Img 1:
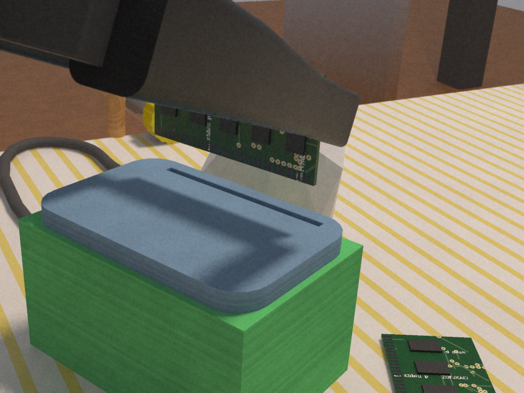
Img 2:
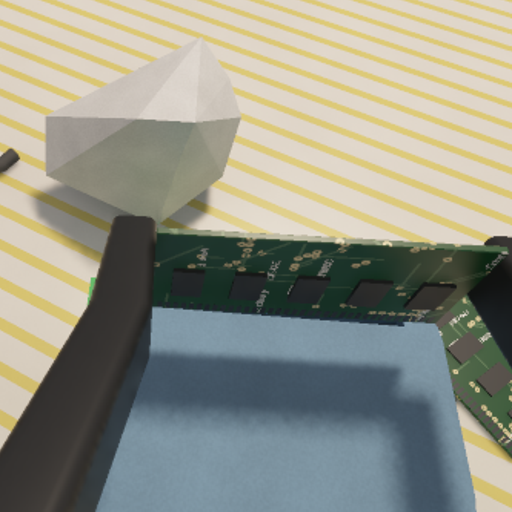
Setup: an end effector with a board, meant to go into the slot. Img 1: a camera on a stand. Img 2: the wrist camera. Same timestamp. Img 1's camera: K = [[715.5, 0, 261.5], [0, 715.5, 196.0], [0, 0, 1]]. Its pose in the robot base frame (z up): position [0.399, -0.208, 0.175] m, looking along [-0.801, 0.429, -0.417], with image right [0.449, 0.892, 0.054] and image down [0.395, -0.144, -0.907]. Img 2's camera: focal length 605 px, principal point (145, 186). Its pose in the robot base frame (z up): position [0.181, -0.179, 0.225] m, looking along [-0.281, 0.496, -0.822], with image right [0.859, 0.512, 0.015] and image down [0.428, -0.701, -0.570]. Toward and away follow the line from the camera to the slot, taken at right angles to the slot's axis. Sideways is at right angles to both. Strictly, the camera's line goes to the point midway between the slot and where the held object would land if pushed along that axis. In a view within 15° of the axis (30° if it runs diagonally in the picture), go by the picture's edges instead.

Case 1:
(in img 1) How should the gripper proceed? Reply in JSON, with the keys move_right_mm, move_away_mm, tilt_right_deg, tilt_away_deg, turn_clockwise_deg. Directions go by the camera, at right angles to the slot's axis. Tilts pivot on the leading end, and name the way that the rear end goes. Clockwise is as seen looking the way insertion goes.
{"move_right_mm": 4.0, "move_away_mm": 6.7, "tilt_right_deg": 0, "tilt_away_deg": 0, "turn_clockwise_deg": 1}
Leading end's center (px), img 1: (229, 158)
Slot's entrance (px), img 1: (239, 194)
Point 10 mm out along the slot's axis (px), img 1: (240, 170)
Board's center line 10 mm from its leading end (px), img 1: (230, 131)
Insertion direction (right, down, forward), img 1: [-0.05, 0.91, 0.42]
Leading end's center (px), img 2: (292, 312)
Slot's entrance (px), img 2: (274, 311)
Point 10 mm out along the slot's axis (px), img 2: (281, 296)
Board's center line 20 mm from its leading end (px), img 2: (311, 278)
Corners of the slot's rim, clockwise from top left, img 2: (147, 296), (402, 315), (404, 326), (146, 306)
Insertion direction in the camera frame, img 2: [-0.02, 0.57, 0.82]
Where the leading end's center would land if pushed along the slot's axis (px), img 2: (279, 337)
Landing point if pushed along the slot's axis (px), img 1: (228, 201)

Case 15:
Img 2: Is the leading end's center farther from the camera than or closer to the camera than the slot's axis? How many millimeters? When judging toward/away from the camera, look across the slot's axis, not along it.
6 mm closer
